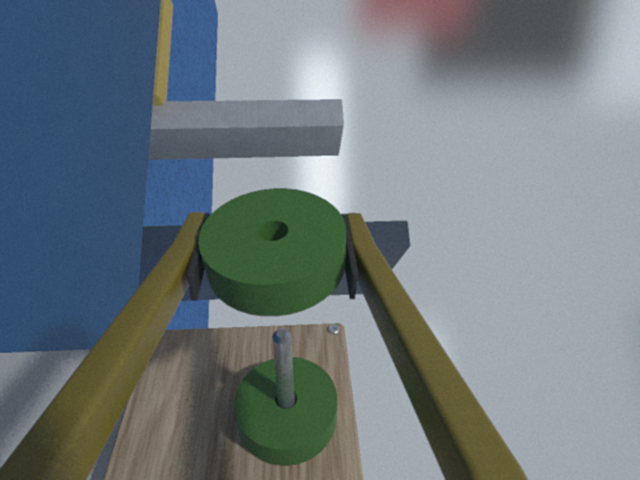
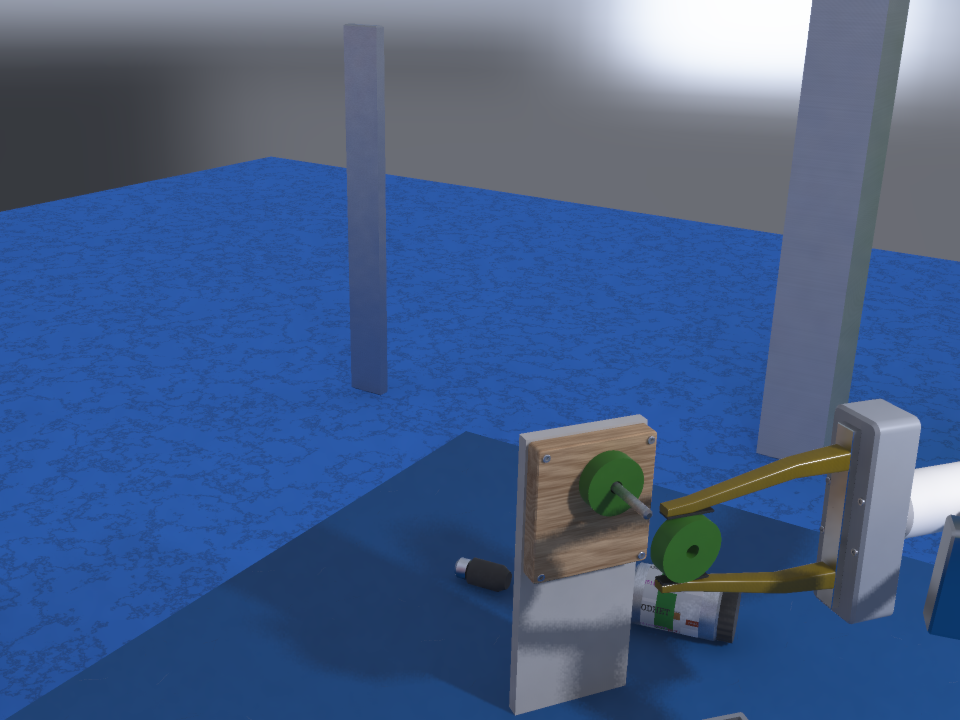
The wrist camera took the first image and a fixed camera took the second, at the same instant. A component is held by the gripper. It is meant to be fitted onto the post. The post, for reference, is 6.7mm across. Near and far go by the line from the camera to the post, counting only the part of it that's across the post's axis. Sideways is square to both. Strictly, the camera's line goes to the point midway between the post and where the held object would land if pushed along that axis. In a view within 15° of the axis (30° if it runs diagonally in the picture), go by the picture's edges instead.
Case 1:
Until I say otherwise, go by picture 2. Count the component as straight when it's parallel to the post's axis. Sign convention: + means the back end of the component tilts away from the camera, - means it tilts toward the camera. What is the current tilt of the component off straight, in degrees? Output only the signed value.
+4
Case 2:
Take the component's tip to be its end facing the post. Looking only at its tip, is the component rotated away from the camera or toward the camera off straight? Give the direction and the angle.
Toward the camera, 4°
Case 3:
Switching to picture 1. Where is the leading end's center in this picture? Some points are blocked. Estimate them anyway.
x=276, y=263
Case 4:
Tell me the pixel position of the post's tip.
x=281, y=333
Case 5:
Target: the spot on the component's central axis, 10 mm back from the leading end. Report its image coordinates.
x=273, y=238
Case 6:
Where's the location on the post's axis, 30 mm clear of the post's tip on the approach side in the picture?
x=276, y=268
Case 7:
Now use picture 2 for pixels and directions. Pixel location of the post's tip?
x=649, y=515
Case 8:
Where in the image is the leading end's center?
x=679, y=540
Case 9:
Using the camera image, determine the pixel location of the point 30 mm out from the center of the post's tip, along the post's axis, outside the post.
x=676, y=539
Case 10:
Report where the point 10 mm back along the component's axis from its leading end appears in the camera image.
x=689, y=549
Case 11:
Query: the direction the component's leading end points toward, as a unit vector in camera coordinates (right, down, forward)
[-0.45, -0.36, 0.82]
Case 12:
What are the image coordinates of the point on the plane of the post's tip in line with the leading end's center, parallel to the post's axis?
x=649, y=515
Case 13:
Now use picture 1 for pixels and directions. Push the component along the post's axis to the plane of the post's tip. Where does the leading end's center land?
x=282, y=333
